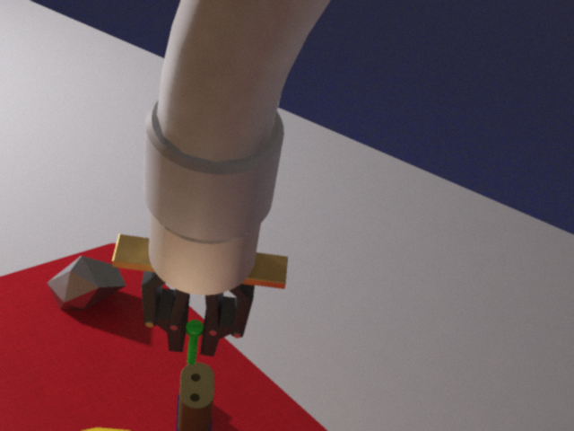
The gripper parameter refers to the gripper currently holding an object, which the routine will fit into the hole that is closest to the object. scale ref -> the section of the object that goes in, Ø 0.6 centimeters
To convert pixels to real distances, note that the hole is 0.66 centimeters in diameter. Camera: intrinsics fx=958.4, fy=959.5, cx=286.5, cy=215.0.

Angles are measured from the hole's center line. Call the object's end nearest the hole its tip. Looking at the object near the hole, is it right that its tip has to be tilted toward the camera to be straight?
Yes
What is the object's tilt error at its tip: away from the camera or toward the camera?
The tip is off by 2° away from the camera.
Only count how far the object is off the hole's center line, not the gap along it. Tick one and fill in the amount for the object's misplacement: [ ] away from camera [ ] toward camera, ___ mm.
Away from camera, 2.4 mm
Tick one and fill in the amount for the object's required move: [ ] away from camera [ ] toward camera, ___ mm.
Toward camera, 2.4 mm
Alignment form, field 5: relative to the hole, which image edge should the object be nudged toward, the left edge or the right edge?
Right edge
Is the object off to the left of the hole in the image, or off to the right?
It's off to the left.
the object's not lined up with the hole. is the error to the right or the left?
to the left
